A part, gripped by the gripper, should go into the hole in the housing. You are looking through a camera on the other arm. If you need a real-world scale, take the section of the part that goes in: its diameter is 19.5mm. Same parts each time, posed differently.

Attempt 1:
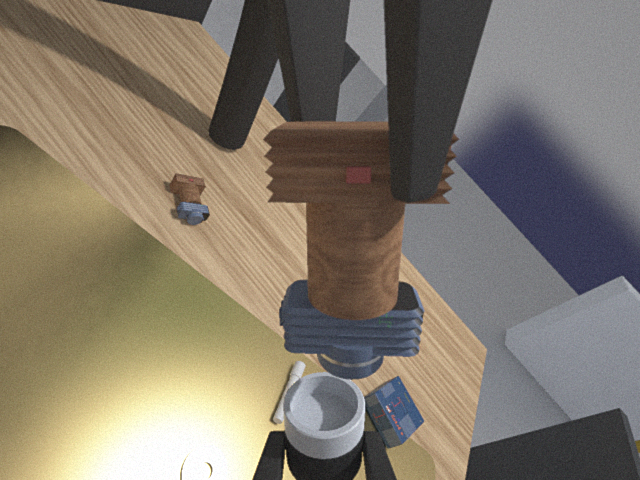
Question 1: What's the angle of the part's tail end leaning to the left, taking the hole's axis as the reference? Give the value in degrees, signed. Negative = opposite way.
0
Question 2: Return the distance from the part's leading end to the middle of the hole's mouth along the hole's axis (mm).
15.4 mm

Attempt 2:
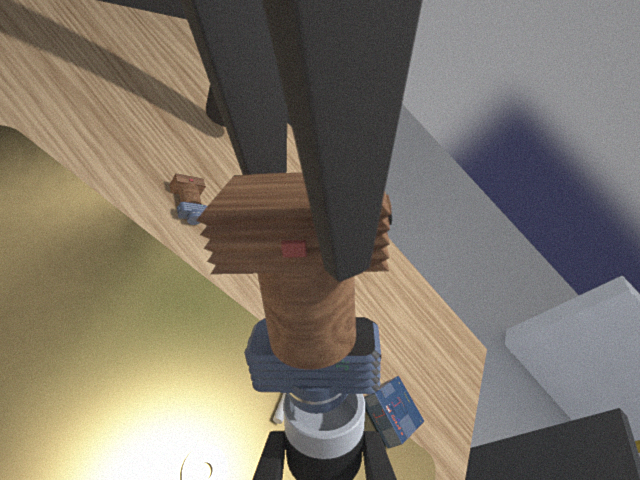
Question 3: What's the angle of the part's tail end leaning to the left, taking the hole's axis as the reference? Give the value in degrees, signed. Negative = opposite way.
3
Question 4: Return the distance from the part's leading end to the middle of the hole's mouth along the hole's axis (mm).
3.4 mm

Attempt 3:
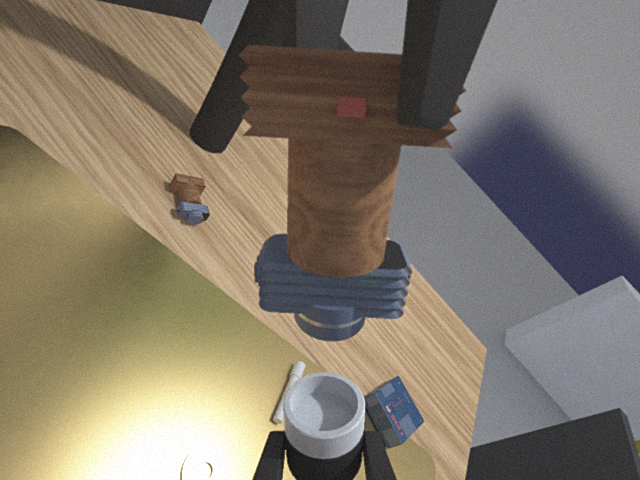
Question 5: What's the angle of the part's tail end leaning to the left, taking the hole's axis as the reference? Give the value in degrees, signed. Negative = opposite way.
-4
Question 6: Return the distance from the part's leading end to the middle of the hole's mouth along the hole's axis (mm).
29.9 mm

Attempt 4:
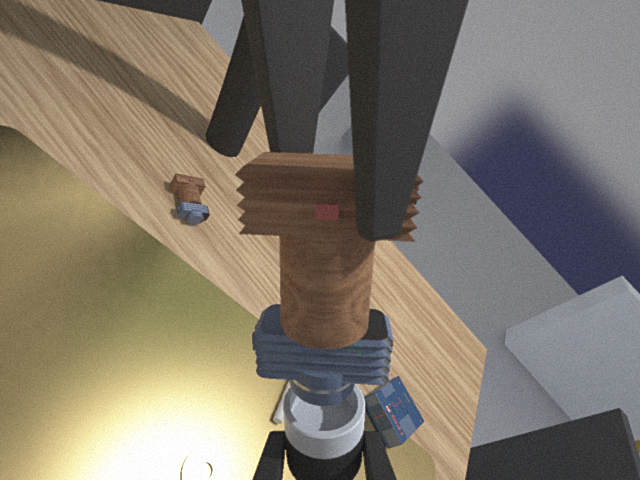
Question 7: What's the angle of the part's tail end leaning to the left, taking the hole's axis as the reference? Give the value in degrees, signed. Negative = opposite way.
-2
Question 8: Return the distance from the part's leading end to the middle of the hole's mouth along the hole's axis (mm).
7.7 mm

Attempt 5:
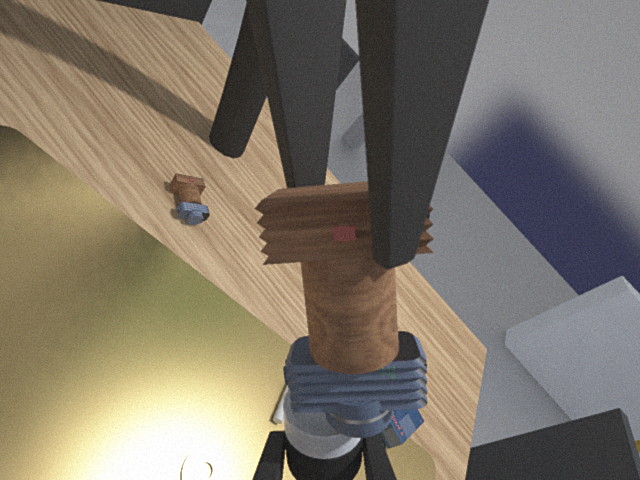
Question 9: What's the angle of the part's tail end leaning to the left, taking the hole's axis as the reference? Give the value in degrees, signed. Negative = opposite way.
5
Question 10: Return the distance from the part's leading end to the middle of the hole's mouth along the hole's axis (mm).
1.7 mm

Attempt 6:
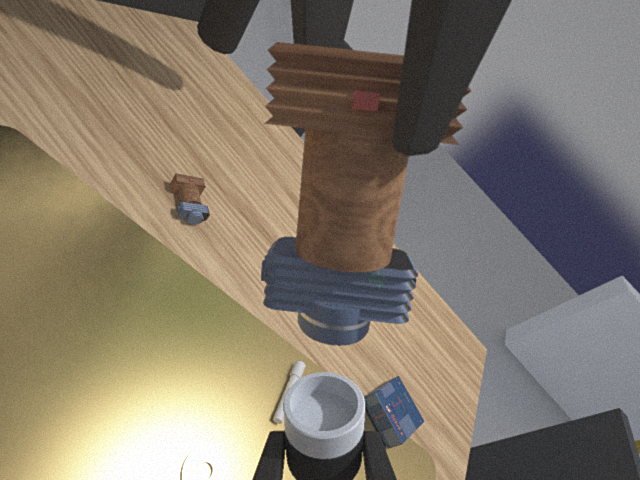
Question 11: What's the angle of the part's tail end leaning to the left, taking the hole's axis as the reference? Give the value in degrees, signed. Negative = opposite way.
-6
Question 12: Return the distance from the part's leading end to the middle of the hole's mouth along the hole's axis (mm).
28.9 mm

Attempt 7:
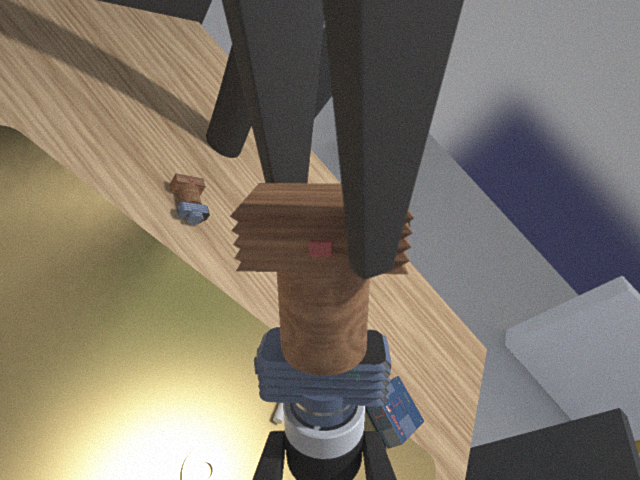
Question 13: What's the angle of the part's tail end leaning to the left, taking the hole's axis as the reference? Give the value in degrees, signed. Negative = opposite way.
0
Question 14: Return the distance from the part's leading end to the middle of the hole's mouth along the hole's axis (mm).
0.2 mm

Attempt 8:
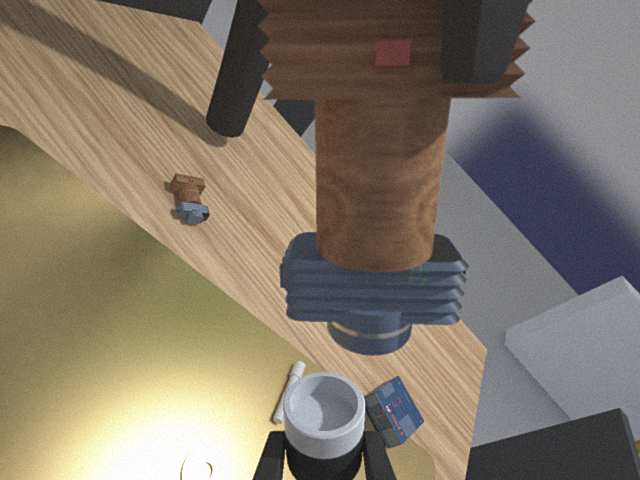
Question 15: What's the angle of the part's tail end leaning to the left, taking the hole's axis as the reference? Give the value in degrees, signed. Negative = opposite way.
0
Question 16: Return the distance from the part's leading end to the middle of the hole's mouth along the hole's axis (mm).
36.0 mm
